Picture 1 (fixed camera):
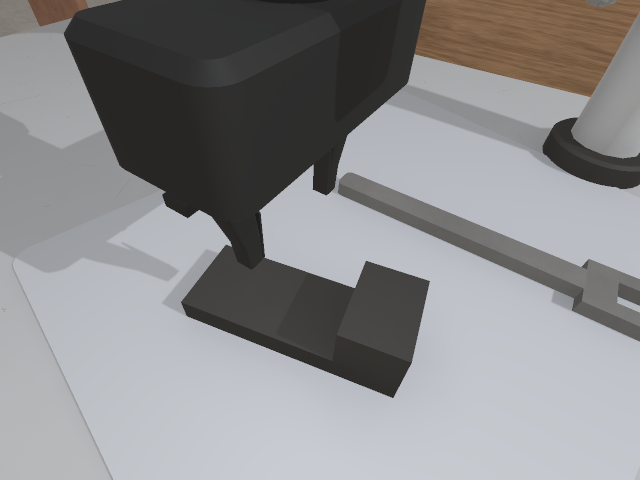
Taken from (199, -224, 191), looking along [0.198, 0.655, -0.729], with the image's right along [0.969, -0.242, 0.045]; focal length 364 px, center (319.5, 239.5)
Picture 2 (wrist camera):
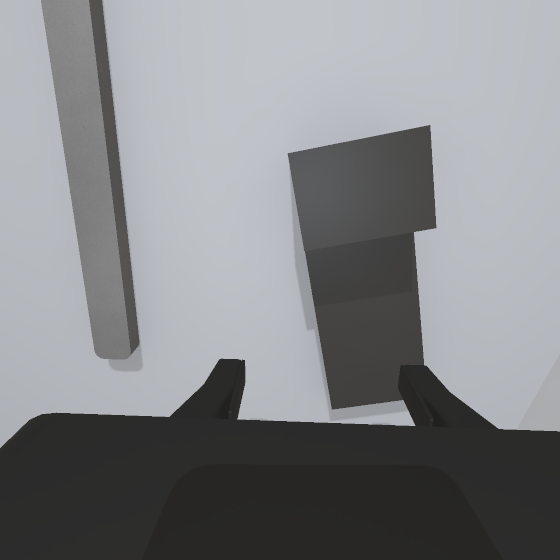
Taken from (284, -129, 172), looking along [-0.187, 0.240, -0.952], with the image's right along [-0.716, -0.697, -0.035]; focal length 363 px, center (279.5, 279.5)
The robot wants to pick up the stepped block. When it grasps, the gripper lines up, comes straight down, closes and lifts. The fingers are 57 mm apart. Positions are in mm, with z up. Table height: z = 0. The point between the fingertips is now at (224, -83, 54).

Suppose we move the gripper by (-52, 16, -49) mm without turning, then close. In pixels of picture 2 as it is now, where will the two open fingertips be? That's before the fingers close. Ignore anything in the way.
(308, 400) and (414, 404)

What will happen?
A finger catches its edge, and pushes it aside.
